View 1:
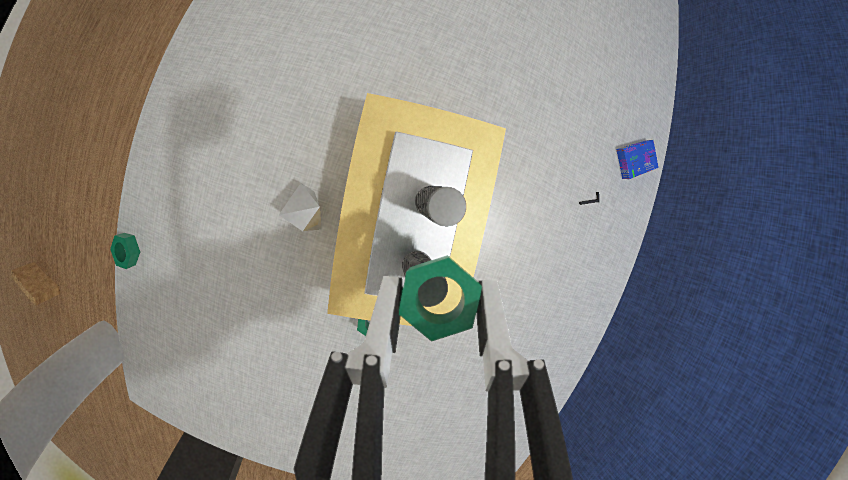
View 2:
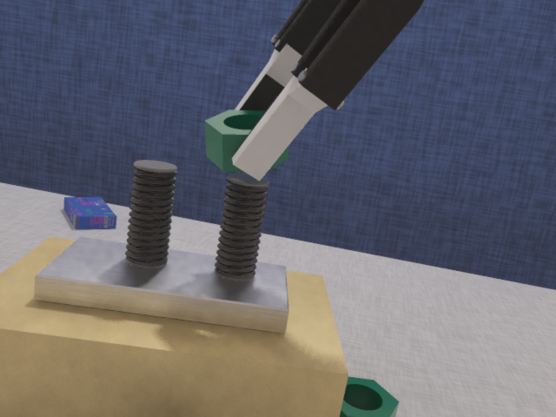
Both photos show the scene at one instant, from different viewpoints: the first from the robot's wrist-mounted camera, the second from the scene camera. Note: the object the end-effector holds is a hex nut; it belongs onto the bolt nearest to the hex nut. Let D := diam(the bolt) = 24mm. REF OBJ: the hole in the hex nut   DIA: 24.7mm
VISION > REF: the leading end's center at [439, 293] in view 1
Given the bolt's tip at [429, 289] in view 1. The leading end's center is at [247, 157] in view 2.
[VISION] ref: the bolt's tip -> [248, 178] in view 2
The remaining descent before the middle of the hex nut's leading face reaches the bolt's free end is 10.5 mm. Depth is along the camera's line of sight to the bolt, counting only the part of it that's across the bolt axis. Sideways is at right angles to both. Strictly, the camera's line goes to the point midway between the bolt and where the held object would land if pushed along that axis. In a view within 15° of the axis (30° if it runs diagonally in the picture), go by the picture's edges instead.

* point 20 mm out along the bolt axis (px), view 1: [436, 302]
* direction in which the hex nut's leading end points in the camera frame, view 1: [0.01, 0.00, 1.00]
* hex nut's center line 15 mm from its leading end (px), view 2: [246, 131]
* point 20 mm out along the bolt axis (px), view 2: [253, 142]
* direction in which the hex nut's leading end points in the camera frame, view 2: [-0.03, 0.88, 0.48]
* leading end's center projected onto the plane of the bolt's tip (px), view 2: [244, 176]
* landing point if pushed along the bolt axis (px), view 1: [436, 286]

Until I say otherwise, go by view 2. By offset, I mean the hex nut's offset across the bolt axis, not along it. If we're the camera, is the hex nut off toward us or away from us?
away from us

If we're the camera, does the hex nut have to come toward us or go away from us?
toward us

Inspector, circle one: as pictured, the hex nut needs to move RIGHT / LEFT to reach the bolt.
Right

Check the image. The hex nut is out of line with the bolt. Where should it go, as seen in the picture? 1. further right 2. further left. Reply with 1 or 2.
1

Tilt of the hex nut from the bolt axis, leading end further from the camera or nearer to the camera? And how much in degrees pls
14° further

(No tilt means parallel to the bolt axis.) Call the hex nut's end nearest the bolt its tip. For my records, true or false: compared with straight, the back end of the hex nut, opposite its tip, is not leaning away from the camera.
True
